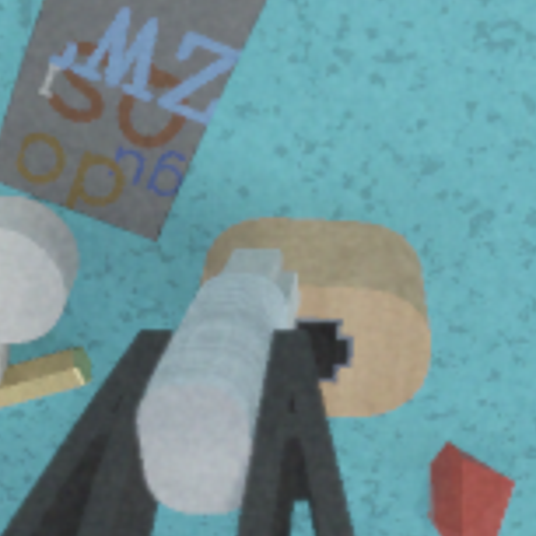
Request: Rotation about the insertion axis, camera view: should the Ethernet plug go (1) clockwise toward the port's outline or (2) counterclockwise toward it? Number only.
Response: 1
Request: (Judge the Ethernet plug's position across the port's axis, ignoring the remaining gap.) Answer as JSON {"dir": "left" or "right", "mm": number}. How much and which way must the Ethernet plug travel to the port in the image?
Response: {"dir": "right", "mm": 9}
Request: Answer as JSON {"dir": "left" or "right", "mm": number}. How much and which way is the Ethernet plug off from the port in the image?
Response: {"dir": "left", "mm": 9}
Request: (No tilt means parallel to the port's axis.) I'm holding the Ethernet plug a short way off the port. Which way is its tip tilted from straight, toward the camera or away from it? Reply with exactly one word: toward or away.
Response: away
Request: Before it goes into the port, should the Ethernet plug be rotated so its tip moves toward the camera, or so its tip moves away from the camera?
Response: It should be rotated so its tip moves toward the camera.
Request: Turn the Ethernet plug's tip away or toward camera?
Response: toward
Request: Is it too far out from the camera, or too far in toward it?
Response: Too far in toward the camera, 23 mm.
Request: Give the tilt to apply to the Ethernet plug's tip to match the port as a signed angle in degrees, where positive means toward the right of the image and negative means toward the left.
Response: -5°
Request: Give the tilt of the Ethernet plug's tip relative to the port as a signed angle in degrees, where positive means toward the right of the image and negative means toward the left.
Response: +5°
